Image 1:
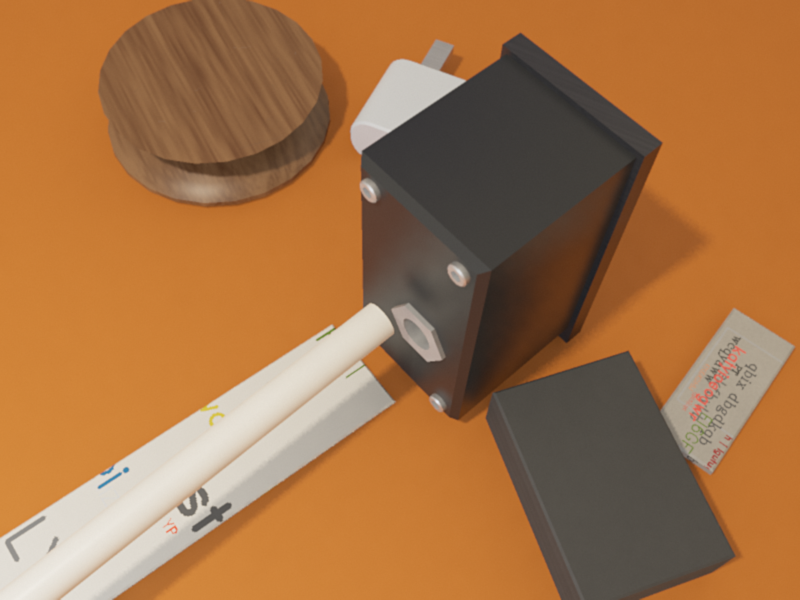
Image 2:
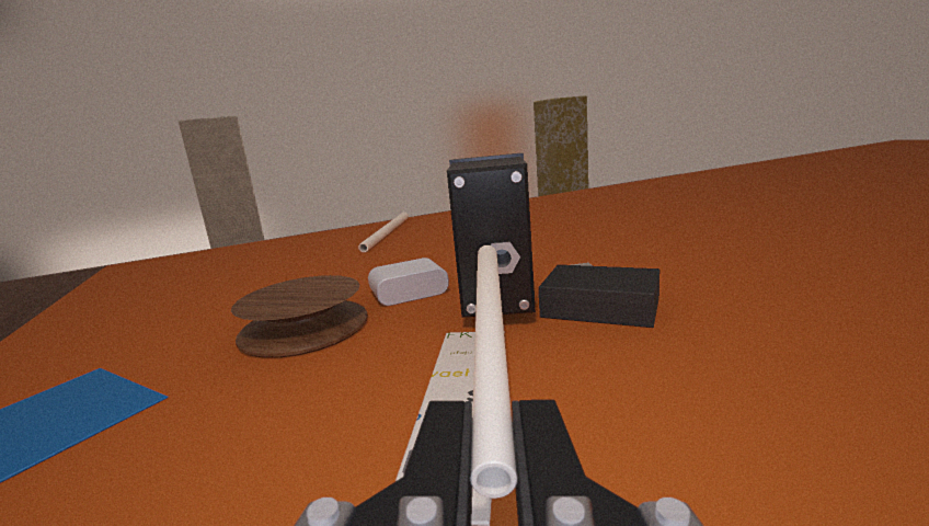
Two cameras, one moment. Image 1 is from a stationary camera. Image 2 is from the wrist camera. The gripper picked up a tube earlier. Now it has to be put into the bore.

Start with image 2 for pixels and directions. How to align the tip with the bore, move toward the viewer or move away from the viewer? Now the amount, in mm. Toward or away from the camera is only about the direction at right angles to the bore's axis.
away, 4.0 mm

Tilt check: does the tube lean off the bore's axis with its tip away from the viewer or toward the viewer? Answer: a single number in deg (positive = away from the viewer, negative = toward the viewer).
-2

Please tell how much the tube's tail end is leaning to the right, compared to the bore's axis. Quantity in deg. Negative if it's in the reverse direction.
0

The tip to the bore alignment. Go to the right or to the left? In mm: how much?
right, 6.7 mm

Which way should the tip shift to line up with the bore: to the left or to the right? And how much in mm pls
right, 6.7 mm
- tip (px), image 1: x=381, y=318
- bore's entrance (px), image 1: x=416, y=334
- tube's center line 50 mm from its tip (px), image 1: x=202, y=459
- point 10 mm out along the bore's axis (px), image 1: x=383, y=359
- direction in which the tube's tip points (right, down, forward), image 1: [0.75, -0.59, 0.31]
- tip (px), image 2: x=487, y=254
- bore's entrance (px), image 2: x=501, y=258
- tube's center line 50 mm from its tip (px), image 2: x=488, y=296
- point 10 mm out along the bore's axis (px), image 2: x=502, y=264
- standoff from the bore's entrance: 4.9 mm
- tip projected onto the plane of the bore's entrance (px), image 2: x=487, y=251
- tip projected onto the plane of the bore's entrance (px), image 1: x=397, y=306
